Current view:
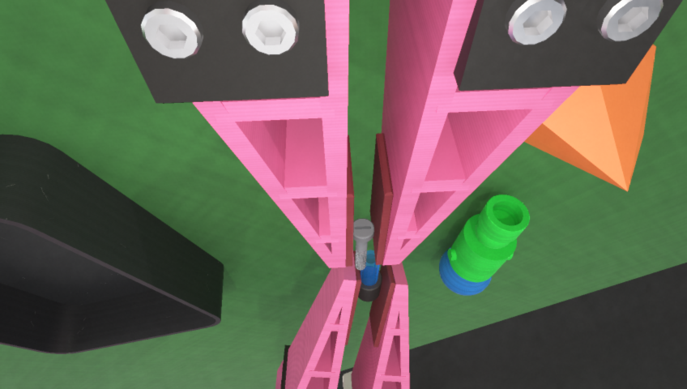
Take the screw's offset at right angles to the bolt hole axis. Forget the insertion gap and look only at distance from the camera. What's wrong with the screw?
Too close to the camera.
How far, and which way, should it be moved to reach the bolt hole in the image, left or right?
2.8 mm right
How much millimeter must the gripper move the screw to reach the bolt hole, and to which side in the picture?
2.8 mm to the right
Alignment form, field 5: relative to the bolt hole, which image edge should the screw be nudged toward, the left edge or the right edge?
Right edge
